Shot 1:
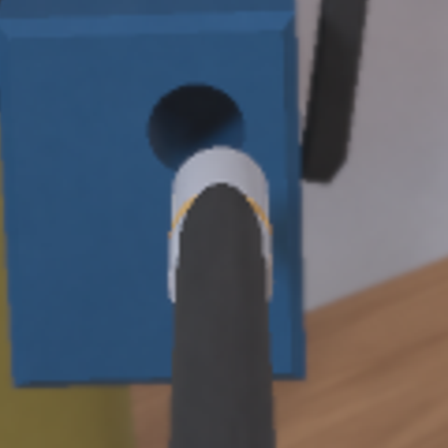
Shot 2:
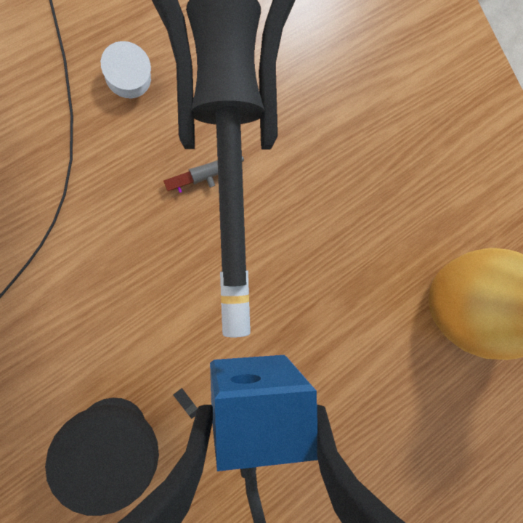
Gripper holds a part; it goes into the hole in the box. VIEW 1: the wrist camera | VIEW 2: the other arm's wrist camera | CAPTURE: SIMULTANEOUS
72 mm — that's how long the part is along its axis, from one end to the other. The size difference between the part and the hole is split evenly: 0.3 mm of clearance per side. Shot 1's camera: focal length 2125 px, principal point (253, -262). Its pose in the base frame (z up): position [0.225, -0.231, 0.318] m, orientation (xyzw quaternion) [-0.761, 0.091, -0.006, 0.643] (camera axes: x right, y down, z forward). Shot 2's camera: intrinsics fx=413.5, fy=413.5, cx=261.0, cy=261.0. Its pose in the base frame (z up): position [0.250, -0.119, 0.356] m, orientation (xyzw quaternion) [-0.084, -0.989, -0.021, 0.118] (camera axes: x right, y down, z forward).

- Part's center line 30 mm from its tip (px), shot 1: (222, 411)
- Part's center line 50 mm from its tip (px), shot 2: (227, 110)

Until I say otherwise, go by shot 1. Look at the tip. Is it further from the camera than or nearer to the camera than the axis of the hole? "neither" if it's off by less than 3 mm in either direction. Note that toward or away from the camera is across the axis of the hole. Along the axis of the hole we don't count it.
neither
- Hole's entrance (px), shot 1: (196, 130)

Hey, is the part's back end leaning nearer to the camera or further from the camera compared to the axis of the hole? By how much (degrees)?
Nearer, 0.1°
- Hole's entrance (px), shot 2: (245, 378)

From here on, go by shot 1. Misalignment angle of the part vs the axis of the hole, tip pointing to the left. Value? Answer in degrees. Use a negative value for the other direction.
0.5
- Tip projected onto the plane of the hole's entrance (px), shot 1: (220, 136)
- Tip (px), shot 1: (220, 190)
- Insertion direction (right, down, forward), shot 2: [0.03, 1.00, 0.03]
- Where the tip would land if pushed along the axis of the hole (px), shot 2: (237, 378)
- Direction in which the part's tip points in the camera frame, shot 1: [-0.02, -0.18, 0.98]
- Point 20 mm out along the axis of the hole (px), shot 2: (243, 290)

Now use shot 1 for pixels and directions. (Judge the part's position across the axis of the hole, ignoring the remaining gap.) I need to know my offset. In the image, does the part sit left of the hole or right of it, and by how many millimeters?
Right of it, 1.8 mm

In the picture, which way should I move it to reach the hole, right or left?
left
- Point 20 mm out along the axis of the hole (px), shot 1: (191, 246)
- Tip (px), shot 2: (236, 334)
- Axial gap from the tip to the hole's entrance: 10.1 mm

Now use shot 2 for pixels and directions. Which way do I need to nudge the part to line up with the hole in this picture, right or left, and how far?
Right, 1.8 mm
